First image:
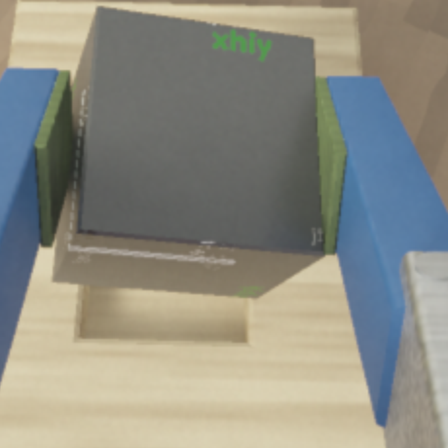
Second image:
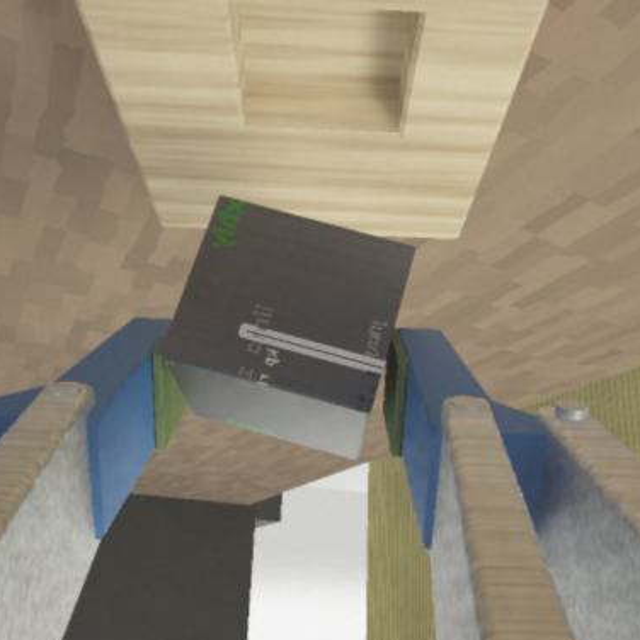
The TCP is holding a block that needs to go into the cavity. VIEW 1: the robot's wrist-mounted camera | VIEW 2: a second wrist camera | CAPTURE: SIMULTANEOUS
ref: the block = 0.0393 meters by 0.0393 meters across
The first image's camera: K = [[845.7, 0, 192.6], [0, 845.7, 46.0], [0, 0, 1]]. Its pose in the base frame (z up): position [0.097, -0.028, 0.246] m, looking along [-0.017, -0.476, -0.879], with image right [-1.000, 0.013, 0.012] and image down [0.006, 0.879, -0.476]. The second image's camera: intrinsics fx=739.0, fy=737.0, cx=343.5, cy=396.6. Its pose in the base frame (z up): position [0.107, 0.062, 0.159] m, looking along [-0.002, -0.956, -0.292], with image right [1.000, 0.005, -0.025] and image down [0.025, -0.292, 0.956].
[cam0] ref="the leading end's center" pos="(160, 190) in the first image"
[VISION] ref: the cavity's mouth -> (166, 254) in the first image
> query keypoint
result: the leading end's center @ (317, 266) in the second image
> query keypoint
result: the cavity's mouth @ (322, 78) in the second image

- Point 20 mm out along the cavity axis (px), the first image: (165, 232)
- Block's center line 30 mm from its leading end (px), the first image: (199, 135)
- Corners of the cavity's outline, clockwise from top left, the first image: (92, 175), (247, 179), (248, 341), (78, 337)
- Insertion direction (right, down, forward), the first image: [-0.01, 0.48, 0.88]
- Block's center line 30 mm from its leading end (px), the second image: (277, 392)
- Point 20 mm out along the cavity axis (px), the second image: (319, 151)
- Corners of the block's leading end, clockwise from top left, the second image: (223, 195), (413, 245), (393, 323), (241, 282)
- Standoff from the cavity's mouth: 49 mm
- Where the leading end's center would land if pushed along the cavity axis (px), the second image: (324, 78)
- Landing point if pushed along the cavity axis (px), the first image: (164, 255)
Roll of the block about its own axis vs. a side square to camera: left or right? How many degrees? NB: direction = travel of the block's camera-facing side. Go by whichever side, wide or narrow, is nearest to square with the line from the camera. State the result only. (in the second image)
Left, 8°
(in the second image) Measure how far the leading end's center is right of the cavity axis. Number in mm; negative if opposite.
0
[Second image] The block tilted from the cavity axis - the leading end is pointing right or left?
Right
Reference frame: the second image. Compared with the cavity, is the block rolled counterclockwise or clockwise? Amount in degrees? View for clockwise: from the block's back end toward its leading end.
0°
